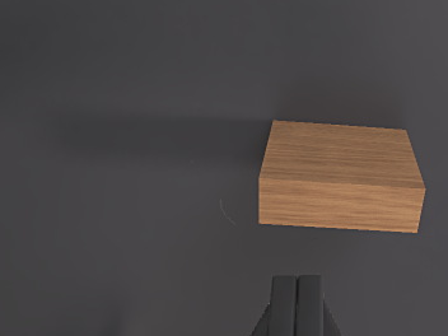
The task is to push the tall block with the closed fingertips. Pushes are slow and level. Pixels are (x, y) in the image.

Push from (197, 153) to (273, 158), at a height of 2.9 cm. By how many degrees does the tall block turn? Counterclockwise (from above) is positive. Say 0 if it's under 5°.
0
